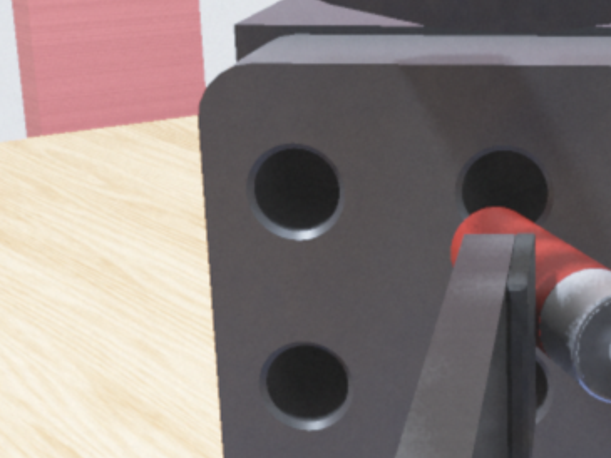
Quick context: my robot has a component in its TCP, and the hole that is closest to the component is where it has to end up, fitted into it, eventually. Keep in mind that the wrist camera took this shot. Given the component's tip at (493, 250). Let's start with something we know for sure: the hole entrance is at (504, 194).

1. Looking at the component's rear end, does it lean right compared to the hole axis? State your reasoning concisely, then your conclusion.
Tip at (493, 250)
30 mm back along its center line: (576, 311)
If it were straight, that would be at (469, 336)
The difference has a component of 96.0 px right
At about 10.15 px/mm, that's 96.0 / 10.15 = 9.5 mm
Its rear end leans asin(9.5 / 30) = 18° that way, so its tip points left
=> yes
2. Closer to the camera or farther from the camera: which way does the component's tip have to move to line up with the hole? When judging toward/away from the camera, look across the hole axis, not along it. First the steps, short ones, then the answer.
Tip at (493, 250), hole at (504, 194)
Gap along the axis ≈ 18.3 mm
Pushed straight in, it lands at (503, 210)
Its miss has a component of 16.4 px farther from the camera
Scale that way ≈ 7.39 px/mm
Offset = 16.4 / 7.39 = 2.2 mm
=> closer
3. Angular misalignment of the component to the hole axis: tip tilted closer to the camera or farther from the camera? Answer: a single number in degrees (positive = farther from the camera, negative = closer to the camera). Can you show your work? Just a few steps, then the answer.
Tip at (493, 250)
30 mm back along its center line: (576, 311)
If it were straight, that would be at (469, 336)
The difference has a component of 45.7 px closer to the camera
At about 9.57 px/mm, that's 45.7 / 9.57 = 4.8 mm
Its rear end leans asin(4.8 / 30) = 9° that way, so its tip points farther from the camera
=> 9
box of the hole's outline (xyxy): [461, 151, 547, 235]
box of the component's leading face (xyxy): [451, 208, 533, 291]
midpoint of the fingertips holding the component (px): (601, 327)
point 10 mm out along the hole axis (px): (498, 213)
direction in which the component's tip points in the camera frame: [-0.32, -0.21, 0.92]
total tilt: 21°
